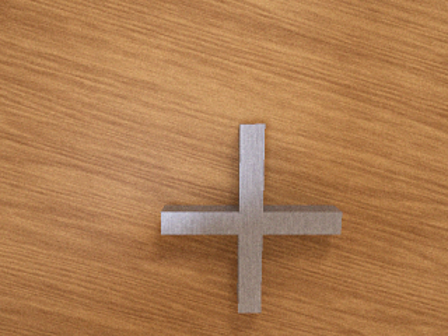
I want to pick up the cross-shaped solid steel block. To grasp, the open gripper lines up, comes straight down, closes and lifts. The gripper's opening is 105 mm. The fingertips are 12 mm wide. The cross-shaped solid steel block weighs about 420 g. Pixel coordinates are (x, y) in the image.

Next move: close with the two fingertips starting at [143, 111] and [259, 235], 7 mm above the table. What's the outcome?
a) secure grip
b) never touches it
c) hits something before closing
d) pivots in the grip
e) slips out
c
